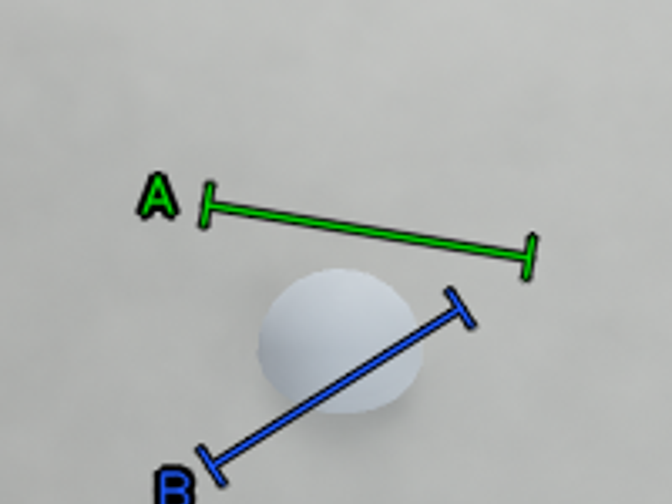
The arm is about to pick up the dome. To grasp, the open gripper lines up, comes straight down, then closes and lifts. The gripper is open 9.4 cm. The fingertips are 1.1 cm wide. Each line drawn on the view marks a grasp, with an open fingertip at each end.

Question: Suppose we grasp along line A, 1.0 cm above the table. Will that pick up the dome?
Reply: No
